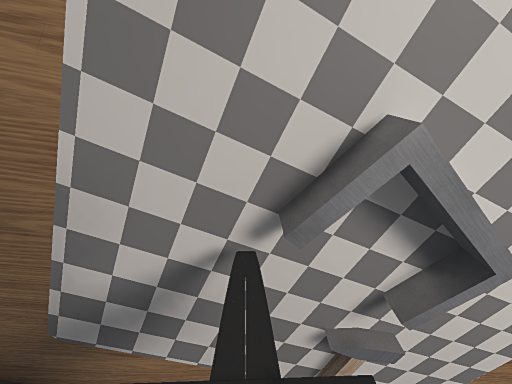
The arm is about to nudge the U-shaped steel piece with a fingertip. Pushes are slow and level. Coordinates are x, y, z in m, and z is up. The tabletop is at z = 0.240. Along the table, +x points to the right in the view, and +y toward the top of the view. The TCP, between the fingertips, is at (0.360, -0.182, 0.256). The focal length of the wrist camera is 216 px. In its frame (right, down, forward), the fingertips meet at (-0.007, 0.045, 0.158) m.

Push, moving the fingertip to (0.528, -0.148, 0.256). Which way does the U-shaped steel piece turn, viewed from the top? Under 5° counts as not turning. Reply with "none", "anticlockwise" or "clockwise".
clockwise

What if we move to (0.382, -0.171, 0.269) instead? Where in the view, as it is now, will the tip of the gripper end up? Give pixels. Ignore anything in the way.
(277, 253)

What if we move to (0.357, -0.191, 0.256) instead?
(241, 262)
